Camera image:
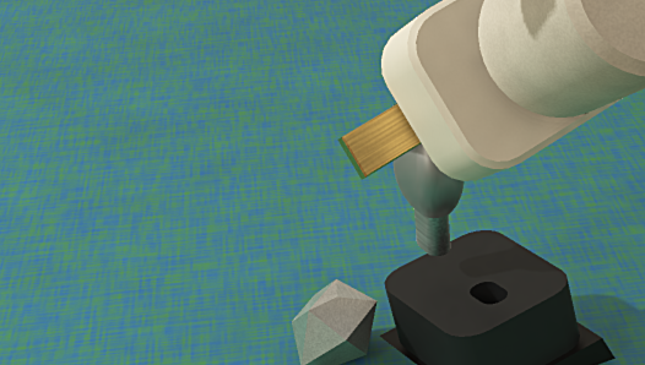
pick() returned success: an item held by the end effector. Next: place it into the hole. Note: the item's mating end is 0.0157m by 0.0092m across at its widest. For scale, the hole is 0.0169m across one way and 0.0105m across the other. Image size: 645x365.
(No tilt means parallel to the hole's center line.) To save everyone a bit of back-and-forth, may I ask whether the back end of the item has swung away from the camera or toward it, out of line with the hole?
Toward
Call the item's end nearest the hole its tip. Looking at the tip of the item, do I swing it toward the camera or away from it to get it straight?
Toward
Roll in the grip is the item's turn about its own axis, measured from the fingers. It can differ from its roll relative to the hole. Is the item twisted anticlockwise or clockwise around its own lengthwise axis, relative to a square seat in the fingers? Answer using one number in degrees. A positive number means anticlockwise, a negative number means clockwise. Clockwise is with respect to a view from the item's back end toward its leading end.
-1
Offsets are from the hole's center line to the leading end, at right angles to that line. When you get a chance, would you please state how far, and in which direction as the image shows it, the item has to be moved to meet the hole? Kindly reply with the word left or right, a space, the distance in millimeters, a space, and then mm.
right 15.3 mm
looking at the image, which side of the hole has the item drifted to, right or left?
left
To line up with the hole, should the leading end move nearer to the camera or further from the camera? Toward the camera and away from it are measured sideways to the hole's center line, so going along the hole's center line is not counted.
Nearer
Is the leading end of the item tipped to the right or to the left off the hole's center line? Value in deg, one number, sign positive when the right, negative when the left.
-9
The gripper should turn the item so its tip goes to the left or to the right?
So the tip goes to the right.
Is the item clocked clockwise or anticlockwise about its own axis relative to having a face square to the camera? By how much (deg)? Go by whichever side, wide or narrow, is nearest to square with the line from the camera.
28 degrees anticlockwise
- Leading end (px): (433, 246)
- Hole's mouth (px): (488, 292)
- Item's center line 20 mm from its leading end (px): (430, 199)
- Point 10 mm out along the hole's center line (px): (482, 269)
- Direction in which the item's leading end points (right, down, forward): [0.04, 0.89, 0.45]
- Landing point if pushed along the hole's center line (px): (440, 274)
